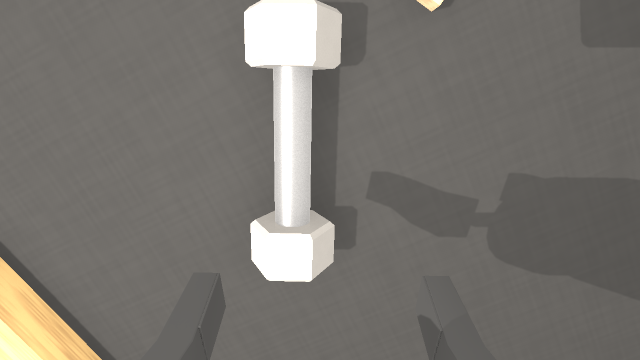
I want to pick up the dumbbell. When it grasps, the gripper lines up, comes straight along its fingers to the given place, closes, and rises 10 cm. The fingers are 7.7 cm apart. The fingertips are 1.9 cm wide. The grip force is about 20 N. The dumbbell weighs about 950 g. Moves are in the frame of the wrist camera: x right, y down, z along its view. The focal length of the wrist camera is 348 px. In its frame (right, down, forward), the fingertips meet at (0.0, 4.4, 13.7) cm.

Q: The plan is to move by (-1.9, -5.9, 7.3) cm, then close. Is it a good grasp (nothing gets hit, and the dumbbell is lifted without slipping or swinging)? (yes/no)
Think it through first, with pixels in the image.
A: Open fingertips: (225, 153) and (352, 155)
Their height above the table: 4.2 cm
Way in: clear.
Between the pads: nothing. They close 0.3 cm short of it.
Answer: no

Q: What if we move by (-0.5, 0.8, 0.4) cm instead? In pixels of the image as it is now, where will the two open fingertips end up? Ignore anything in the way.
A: (214, 305) and (404, 308)

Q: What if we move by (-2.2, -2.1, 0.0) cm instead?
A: (167, 238) and (362, 240)

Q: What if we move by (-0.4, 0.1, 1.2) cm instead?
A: (221, 283) and (402, 286)

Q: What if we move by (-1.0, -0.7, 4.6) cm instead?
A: (228, 248) and (374, 250)
